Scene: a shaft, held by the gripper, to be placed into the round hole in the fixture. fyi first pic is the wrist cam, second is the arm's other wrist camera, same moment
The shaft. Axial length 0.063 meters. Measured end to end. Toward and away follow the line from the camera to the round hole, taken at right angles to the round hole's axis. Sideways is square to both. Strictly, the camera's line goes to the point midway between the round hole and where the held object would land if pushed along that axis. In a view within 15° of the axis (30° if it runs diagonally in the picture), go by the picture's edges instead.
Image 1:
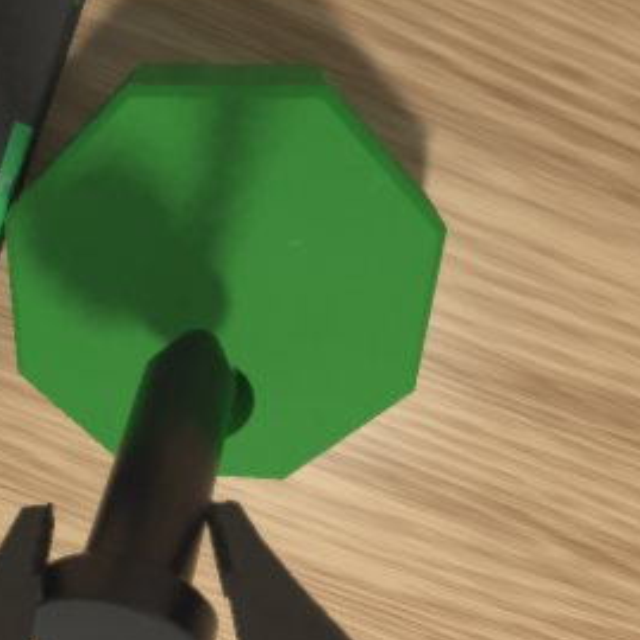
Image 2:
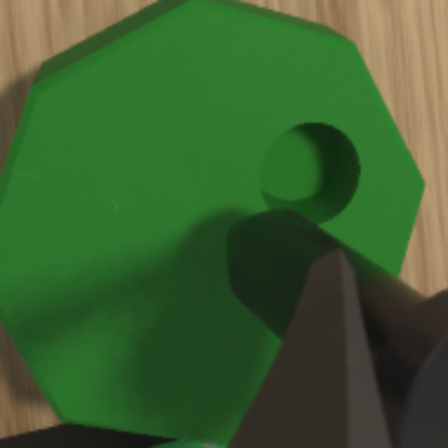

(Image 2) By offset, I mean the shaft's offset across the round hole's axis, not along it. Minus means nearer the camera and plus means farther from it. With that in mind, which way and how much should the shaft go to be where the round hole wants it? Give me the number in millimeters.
-1.3 mm
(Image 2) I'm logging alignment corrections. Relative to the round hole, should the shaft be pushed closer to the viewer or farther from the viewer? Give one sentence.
It should be pushed closer to the viewer.
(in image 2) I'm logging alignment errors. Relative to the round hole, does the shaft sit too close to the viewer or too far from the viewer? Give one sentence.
It sits too far from the viewer.
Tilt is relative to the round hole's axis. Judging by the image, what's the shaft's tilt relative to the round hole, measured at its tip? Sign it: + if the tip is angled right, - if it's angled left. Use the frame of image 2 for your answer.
-16°
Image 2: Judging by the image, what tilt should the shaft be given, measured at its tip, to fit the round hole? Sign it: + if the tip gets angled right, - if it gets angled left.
16°
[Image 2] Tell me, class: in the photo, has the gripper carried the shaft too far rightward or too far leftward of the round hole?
It has carried it too far leftward.
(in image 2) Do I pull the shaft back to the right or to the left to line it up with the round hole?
right
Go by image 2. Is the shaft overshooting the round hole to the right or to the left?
left
